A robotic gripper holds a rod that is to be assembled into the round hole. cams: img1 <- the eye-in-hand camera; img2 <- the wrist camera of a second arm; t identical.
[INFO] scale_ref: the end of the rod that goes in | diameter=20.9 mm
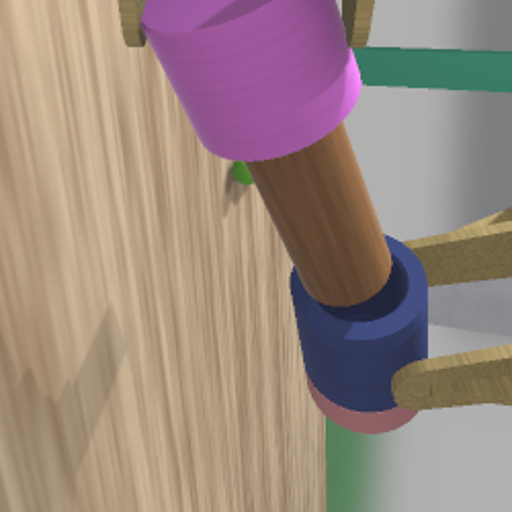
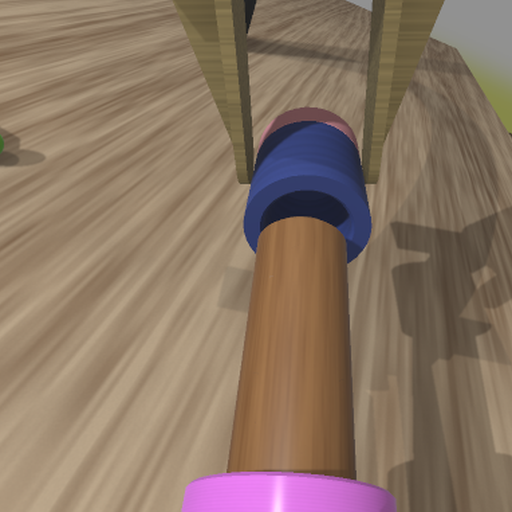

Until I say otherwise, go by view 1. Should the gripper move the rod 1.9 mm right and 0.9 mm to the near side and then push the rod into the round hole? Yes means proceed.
No. Swing the rod's tail end 11.1° right, pivoting on its tip. Then make that move, and push it straight in.
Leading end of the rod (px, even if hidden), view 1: x=347, y=272
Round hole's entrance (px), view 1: x=357, y=280
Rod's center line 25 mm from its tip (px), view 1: x=316, y=195
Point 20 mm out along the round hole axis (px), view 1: x=350, y=217
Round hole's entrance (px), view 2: x=307, y=229
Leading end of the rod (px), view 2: x=302, y=239
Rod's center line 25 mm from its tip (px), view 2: x=297, y=339
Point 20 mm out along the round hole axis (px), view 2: x=306, y=293
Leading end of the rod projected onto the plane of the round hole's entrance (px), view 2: x=302, y=234
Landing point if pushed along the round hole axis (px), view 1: x=348, y=277

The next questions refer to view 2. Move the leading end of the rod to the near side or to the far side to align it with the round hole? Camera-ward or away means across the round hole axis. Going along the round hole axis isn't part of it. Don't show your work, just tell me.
Near side
